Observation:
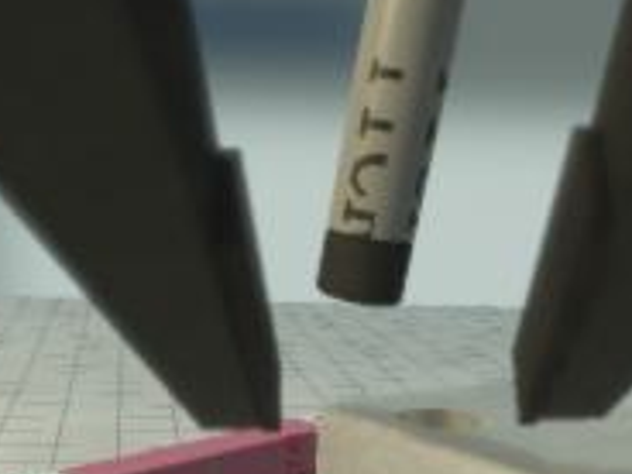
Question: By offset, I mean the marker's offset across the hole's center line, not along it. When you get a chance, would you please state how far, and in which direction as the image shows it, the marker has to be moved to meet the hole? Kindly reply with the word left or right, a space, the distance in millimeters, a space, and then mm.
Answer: right 19.1 mm

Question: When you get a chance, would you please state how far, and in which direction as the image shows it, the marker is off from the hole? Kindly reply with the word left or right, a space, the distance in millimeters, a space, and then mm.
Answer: left 19.1 mm

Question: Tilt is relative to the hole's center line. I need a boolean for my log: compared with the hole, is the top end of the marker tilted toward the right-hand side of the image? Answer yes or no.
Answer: yes

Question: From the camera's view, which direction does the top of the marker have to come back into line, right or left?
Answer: Left
